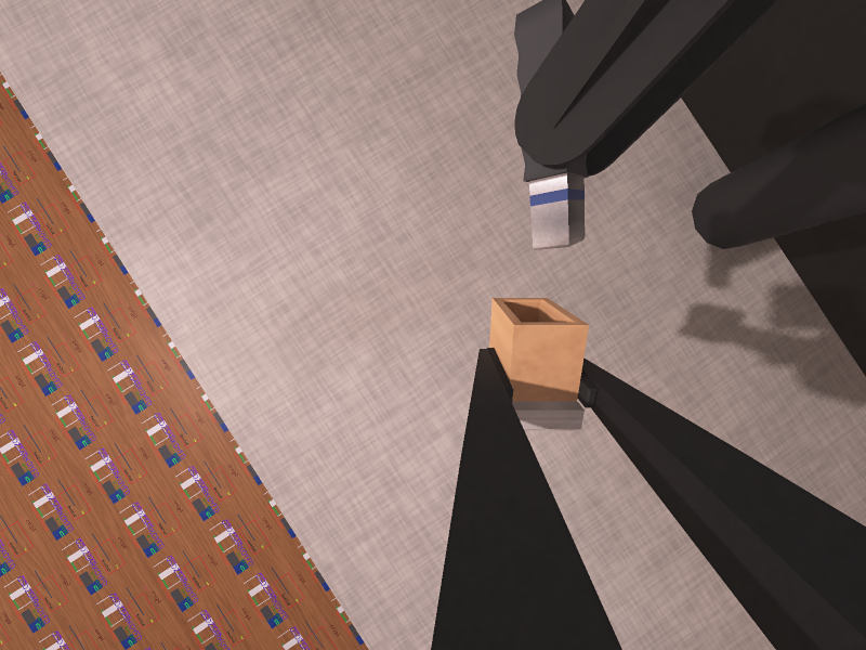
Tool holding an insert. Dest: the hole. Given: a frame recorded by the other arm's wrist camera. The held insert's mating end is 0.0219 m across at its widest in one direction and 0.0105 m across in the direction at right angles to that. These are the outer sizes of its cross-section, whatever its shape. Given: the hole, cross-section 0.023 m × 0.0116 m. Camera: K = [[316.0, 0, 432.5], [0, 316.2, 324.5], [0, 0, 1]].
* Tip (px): [560, 244]
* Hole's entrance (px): [533, 309]
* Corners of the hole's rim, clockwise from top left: [504, 299], [540, 299], [570, 321], [523, 321]
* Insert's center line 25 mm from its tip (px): [557, 161]
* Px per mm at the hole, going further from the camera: 0.9
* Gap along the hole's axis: 17 mm
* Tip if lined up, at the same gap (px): [539, 249]
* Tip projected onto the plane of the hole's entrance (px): [554, 294]

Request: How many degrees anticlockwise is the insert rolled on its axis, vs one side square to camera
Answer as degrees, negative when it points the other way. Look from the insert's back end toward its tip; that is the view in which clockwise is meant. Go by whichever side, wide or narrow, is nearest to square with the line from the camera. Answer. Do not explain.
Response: -15

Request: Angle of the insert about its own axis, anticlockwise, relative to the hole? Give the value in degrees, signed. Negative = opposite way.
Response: -35

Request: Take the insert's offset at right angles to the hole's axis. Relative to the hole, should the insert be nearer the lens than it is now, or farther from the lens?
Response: Nearer

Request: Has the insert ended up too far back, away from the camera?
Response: Yes
